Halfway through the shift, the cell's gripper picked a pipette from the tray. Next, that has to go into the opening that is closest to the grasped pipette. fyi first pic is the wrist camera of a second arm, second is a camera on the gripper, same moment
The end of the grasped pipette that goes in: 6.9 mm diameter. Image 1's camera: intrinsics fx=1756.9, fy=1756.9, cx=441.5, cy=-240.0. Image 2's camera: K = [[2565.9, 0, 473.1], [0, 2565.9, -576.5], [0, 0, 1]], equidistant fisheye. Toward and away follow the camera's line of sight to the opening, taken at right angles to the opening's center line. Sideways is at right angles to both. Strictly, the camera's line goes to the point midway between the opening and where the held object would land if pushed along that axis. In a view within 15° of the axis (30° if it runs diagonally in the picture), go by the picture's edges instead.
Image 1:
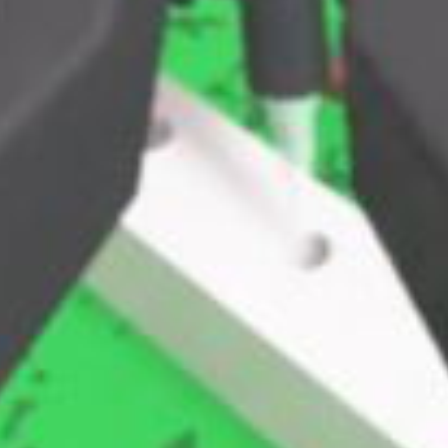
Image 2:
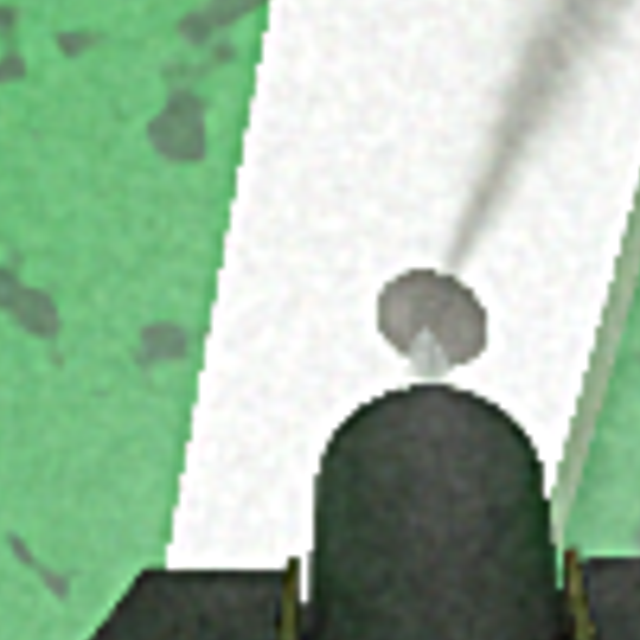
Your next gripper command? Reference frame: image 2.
Swing the pipette's tail end 10° left and 19° farther from the camera, pivoting on its tip. Shift the pipette 1 mm farther from the camera. Then push it straight in.
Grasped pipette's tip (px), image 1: [303, 230]
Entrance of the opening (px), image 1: [306, 250]
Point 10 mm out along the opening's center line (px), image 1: [300, 199]
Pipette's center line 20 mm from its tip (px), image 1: [289, 93]
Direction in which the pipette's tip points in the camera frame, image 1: [0.08, 0.98, 0.20]
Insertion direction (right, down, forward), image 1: [0.03, 0.84, 0.54]
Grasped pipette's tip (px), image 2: [425, 341]
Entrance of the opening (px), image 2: [431, 320]
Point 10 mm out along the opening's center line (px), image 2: [382, 411]
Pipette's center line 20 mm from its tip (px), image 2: [429, 476]
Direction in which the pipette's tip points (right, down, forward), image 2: [-0.03, -0.01, 1.00]
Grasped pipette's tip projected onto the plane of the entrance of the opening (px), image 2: [440, 314]
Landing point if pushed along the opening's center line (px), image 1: [305, 246]
